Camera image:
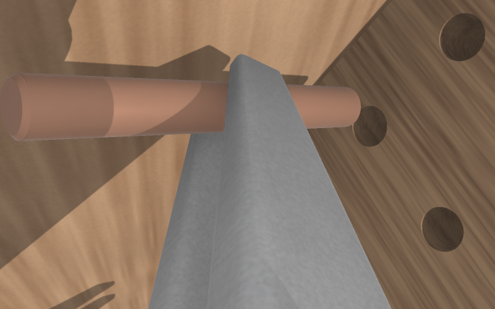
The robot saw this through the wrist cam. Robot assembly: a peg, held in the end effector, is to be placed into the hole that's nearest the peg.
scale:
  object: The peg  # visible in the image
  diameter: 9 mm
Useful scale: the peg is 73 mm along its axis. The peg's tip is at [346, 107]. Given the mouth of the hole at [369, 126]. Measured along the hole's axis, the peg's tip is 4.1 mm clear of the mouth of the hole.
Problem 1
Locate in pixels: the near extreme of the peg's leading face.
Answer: [359, 106]
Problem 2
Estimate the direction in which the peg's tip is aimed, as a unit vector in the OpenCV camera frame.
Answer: [0.72, -0.06, 0.69]
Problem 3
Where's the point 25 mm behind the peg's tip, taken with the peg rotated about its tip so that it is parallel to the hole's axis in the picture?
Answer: [268, 107]
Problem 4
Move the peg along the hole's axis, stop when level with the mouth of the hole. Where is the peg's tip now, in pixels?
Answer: [356, 107]
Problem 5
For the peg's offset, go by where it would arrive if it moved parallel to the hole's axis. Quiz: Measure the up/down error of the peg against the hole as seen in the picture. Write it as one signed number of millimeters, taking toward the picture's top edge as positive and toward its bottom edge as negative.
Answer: +4.4 mm
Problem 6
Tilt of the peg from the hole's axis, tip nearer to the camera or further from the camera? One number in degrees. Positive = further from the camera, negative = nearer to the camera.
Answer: 0.0
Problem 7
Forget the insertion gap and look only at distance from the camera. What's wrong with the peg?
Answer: Too far from the camera.
